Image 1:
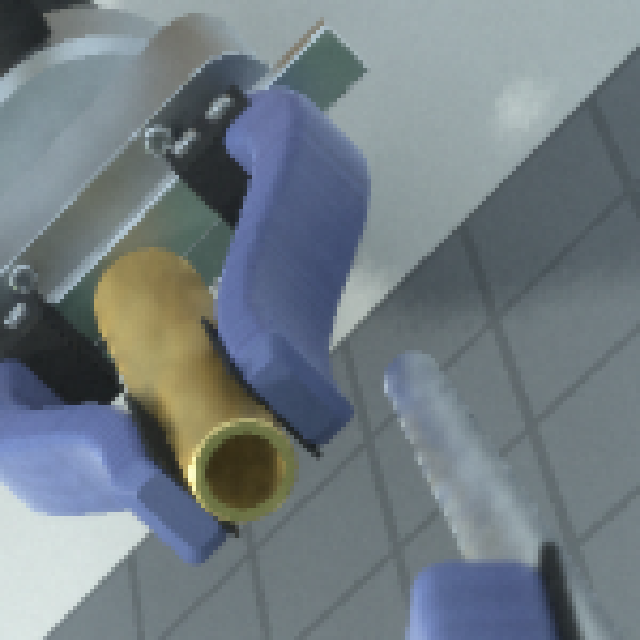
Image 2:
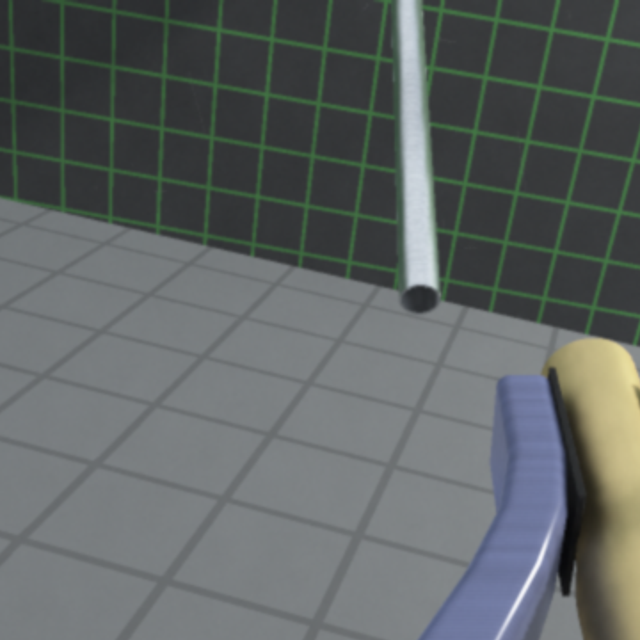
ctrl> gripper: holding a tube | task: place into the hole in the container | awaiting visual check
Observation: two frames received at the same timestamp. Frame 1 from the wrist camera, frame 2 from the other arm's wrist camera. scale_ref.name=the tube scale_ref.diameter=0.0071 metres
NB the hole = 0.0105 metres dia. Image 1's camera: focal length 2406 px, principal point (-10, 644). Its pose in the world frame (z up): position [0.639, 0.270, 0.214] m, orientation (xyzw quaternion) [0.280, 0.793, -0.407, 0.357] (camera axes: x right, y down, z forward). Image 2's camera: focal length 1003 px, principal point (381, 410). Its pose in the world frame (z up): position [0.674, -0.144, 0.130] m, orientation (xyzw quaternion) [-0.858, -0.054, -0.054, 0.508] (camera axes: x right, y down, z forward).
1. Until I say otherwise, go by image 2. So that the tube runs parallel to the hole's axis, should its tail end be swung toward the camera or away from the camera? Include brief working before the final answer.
Leading end at (419, 299)
50 mm back along its center line: (412, 123)
If it were straight, that would be at (407, 174)
The difference has a component of 50.8 px toward the camera
At about 4.64 px/mm, that's 50.8 / 4.64 = 10.9 mm
Its tail end leans asin(10.9 / 50) = 13° that way, so its leading end points away from the camera
Answer: Away
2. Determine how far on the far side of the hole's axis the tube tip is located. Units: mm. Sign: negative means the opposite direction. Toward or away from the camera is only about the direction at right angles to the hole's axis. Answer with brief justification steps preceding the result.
Image 2: leading end at (419, 299), hole at (586, 376)
Image 1: leading end at (413, 380), hole at (244, 471)
Let g be the gap along the axis, d the offset away from image 2's camera, and s the offset to the right in image 2
s ≈ -23.5 mm
In image 2 it looks 20.6 mm out along the axis: 0.61 g - 0.79 d - 0.1 s = 20.6
In image 1 it looks 0.4 mm out along the axis: 0.36 g + 0.93 d + 0.04 s = 0.4
Solving: g = 21.2 mm, d = -6.8 mm
Answer: -6.8
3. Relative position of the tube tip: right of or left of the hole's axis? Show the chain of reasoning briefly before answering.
Leading end at (419, 299), hole at (586, 376)
Gap along the axis ≈ 21.3 mm
Pushed straight in, it lands at (426, 372)
Its miss has a component of 155.6 px left
Scale that way ≈ 6.62 px/mm
Offset = 155.6 / 6.62 = 23.5 mm
Answer: Left
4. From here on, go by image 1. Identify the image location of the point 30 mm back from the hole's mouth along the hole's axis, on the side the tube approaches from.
(288, 550)
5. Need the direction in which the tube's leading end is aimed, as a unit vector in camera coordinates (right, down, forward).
[0.09, -0.24, 0.97]
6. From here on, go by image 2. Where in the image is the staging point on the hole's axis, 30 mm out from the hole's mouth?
(555, 277)
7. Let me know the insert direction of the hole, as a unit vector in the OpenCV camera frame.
[0.02, 0.61, -0.79]
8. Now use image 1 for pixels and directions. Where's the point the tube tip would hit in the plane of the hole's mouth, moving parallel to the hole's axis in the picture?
(373, 334)
